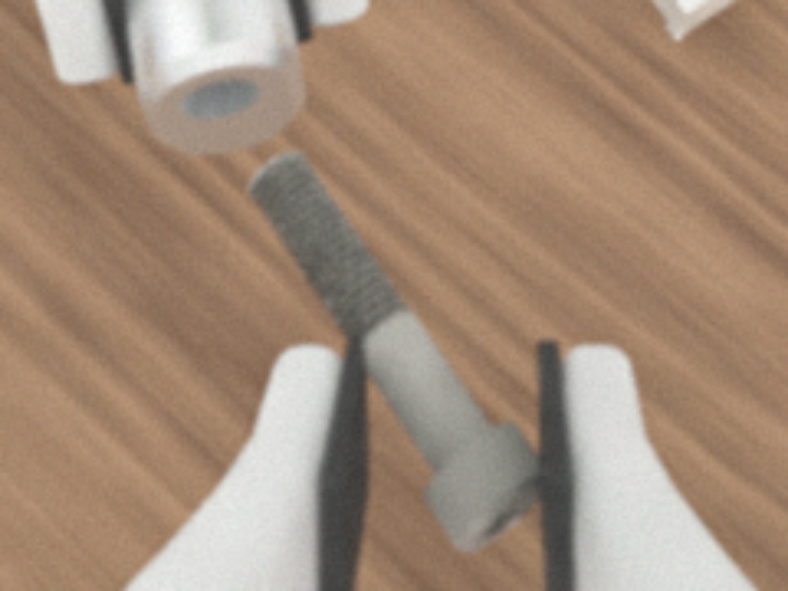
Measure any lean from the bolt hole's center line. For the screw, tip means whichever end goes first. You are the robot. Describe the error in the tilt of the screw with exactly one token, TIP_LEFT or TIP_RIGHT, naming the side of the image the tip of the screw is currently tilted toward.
TIP_LEFT

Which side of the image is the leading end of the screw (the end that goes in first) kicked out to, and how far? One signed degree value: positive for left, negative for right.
21.6°

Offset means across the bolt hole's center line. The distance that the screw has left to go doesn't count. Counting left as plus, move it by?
3.6 mm

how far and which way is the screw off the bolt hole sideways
3.6 mm right

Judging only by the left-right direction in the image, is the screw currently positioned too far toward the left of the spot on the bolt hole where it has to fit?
No
